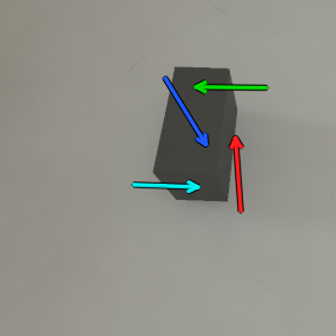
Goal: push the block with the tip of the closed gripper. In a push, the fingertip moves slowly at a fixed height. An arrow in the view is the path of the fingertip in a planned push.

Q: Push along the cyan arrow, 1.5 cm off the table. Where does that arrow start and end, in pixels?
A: From (133, 184) to (197, 187)

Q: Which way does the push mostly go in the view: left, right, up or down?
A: right

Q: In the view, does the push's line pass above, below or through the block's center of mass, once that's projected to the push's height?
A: Below it

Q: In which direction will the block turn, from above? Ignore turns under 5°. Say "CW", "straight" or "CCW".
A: CCW
